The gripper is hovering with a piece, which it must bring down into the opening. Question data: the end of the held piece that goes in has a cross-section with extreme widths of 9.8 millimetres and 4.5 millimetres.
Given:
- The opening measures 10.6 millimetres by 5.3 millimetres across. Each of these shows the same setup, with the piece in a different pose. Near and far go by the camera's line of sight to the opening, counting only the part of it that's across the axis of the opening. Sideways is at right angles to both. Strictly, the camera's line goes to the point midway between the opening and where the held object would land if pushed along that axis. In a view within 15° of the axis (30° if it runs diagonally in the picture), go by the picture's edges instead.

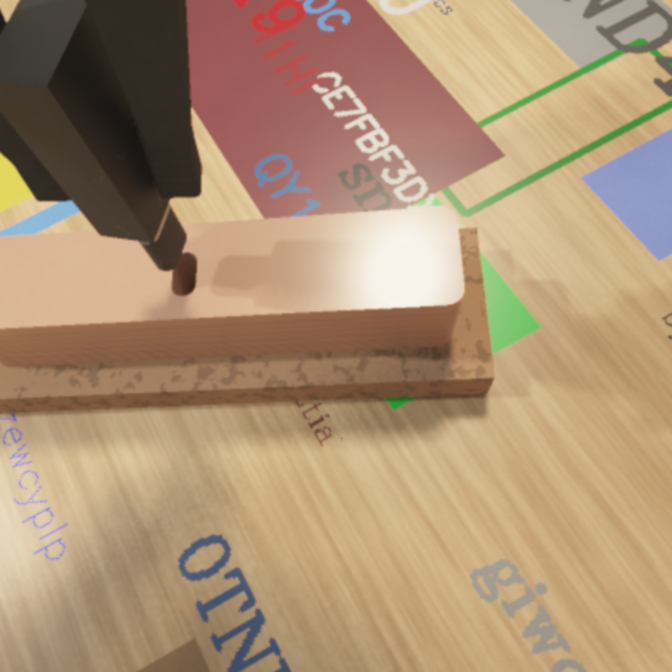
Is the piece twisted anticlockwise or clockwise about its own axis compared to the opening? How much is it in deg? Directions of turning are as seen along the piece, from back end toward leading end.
15° clockwise
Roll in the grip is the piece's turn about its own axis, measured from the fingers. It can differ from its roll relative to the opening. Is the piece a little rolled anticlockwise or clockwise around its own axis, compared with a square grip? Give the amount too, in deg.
17° clockwise
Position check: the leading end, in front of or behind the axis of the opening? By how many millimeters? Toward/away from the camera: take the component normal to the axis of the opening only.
0 mm
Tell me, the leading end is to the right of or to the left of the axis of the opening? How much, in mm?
0 mm
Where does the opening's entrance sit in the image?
(184,274)
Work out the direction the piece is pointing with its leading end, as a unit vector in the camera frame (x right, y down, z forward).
[0.15, 0.33, 0.93]

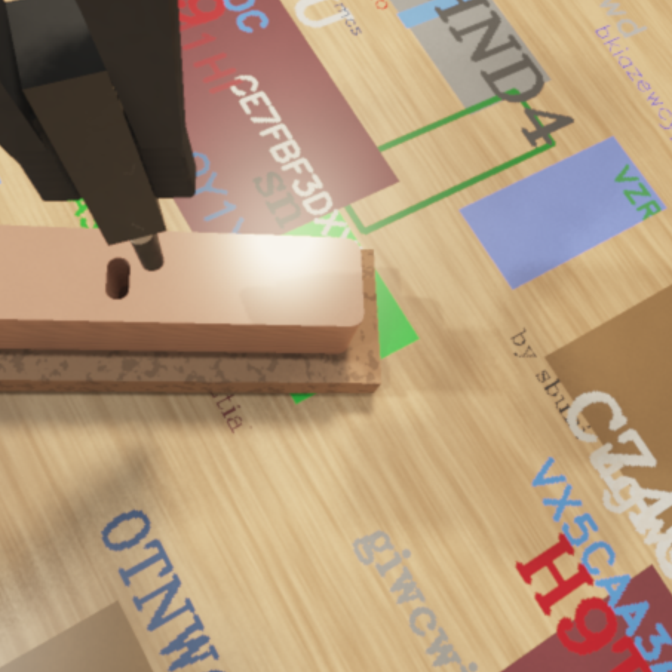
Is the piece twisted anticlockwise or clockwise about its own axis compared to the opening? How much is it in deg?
15° anticlockwise
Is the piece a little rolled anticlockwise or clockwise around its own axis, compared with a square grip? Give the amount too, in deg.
15° anticlockwise
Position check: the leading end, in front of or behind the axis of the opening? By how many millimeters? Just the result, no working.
7 mm in front
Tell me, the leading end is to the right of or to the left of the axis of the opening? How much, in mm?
8 mm right
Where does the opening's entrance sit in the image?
(118,278)
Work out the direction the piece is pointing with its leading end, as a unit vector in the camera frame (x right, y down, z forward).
[0.00, 0.33, 0.94]

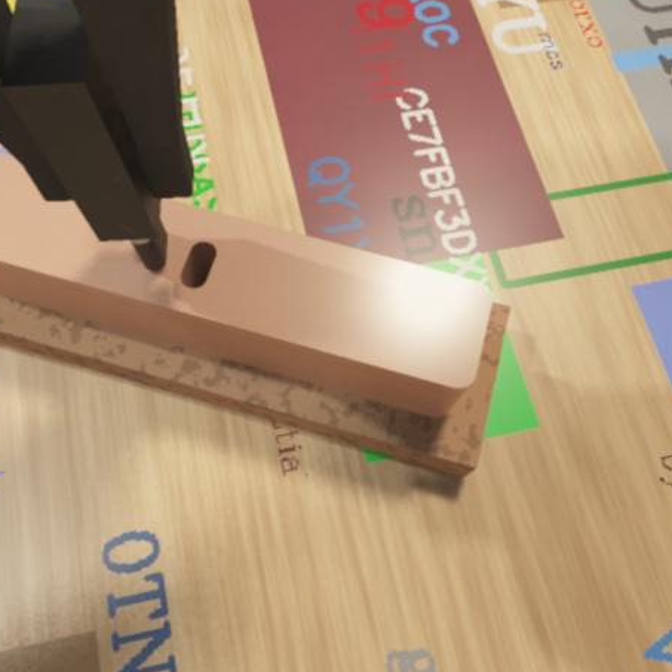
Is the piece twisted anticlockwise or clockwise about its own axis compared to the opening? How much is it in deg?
18° anticlockwise
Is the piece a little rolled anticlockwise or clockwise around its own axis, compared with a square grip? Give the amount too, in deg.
0°
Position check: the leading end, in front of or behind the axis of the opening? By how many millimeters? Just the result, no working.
6 mm behind
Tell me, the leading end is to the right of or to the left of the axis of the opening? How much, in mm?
7 mm left
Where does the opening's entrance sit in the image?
(198,264)
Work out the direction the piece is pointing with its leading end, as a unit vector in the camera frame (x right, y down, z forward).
[0.04, 0.32, 0.95]

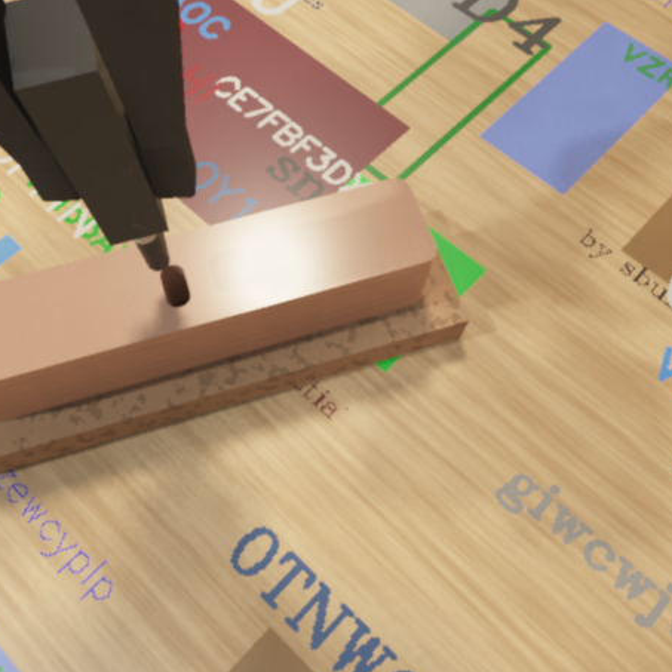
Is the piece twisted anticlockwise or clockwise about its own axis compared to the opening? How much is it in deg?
2° clockwise
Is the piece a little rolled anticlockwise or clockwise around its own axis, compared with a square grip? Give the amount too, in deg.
14° anticlockwise
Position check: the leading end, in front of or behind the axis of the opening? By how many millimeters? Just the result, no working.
1 mm behind
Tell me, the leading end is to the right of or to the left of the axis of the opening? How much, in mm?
1 mm left
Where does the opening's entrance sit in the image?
(175,285)
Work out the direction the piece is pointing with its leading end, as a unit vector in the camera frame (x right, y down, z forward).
[0.04, 0.33, 0.94]
